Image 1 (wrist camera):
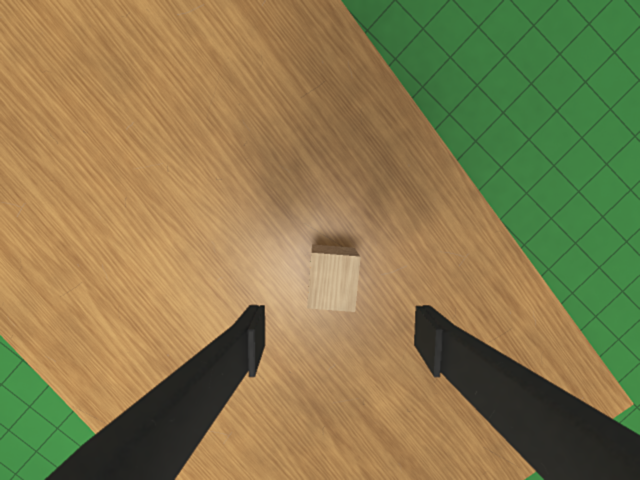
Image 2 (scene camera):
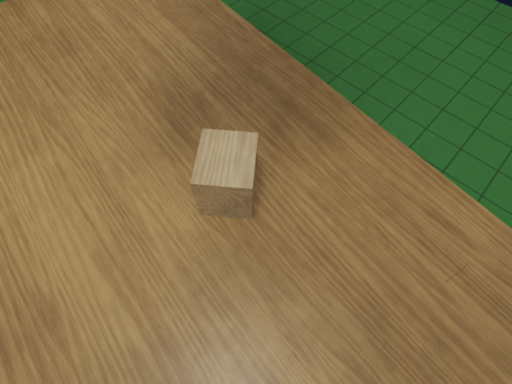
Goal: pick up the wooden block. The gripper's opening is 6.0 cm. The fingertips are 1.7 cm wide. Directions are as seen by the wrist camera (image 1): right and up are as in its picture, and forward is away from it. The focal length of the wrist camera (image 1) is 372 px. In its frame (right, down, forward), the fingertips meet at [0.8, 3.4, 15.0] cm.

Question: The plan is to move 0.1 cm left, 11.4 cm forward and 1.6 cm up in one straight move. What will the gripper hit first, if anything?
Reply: Nothing

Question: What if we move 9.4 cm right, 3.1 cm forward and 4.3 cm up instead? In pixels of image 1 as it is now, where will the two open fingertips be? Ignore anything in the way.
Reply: [468, 222] and [590, 223]

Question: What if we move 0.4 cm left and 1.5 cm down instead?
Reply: [254, 361] and [403, 361]
